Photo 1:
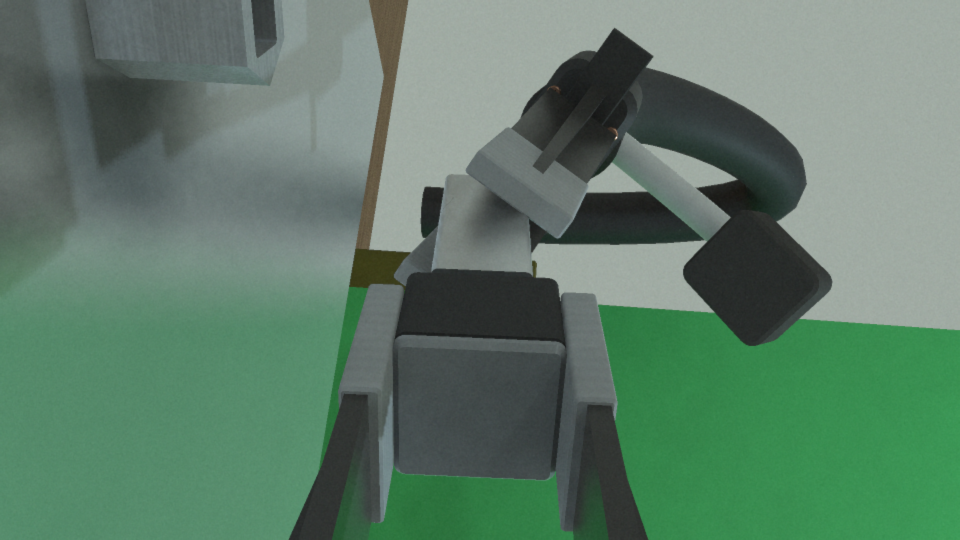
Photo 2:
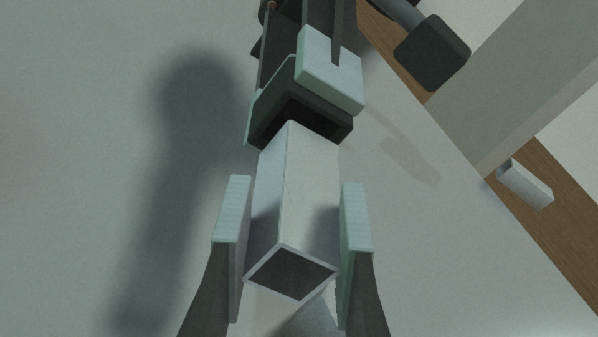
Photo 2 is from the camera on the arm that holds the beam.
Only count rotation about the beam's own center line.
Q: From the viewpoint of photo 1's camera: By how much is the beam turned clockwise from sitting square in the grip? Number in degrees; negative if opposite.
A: -31
